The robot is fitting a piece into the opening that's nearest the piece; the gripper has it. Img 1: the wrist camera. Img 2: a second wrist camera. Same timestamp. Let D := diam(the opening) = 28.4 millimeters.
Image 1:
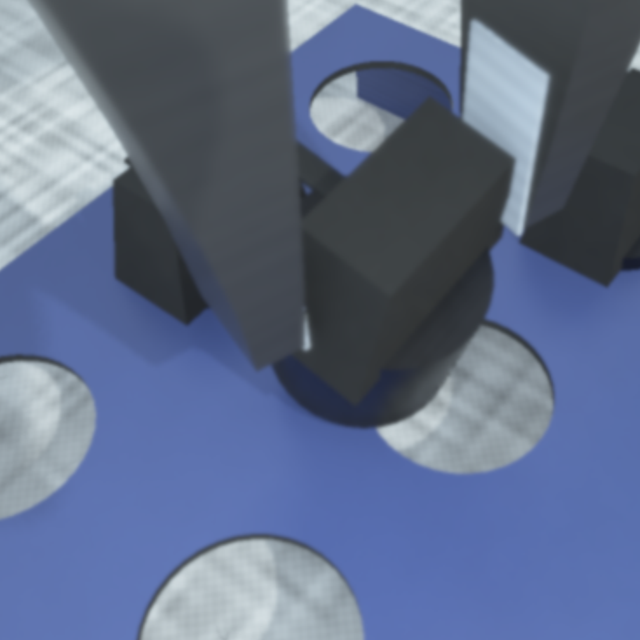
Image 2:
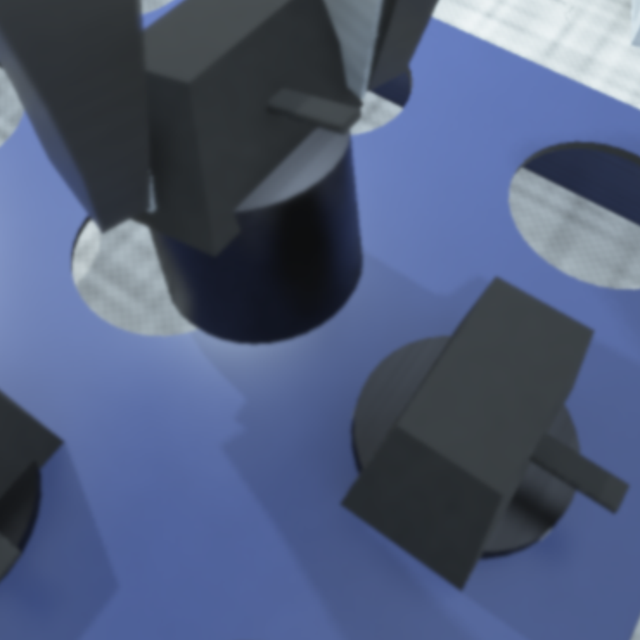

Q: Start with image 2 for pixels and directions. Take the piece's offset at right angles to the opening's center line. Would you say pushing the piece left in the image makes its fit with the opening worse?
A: No

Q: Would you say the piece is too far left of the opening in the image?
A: No

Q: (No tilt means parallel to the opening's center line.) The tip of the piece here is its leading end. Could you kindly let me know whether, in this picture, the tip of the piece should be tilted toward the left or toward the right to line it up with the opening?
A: The tip should be tilted toward the left.

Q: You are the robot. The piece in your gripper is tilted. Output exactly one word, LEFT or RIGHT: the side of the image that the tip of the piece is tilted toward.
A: RIGHT

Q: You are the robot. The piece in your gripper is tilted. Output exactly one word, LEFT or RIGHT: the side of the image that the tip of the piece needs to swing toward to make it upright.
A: LEFT

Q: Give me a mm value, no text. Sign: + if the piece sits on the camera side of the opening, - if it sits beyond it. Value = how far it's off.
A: 6

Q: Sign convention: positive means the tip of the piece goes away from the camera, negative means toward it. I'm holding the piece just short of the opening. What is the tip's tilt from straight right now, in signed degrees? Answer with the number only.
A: -13.1

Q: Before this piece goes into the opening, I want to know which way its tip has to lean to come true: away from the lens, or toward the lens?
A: Away from the lens
